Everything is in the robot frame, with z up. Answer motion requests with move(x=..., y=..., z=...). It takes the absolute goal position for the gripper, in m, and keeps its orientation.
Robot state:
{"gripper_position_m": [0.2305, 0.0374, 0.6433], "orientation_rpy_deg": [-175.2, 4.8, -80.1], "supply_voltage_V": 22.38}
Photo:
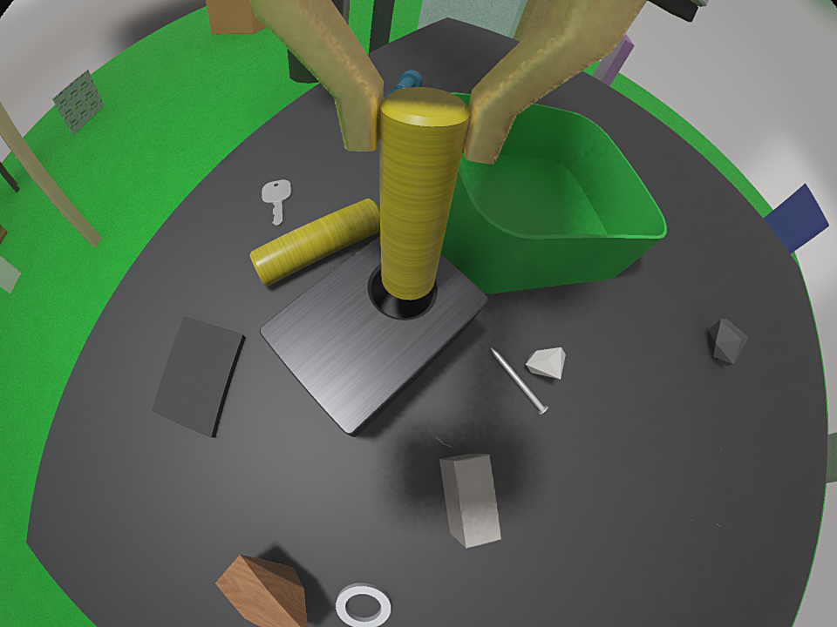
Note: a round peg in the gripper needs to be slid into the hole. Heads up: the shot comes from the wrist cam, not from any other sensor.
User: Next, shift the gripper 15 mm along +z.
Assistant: move(x=0.2305, y=0.0374, z=0.6583)
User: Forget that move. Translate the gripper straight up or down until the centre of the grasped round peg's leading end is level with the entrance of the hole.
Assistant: move(x=0.2305, y=0.0374, z=0.6419)
